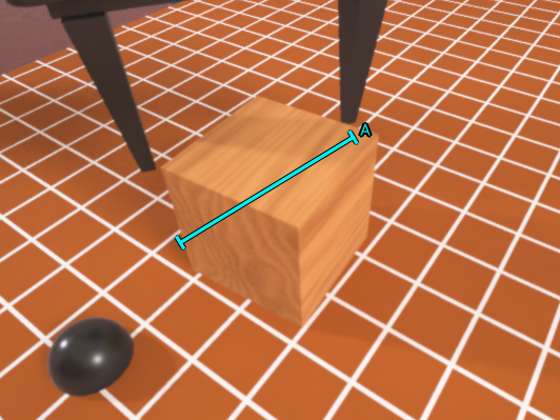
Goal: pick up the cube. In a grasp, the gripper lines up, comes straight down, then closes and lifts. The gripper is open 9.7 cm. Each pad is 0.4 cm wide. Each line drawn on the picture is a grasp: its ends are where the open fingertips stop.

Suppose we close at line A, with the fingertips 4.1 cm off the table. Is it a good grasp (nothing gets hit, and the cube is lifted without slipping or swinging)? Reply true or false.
true
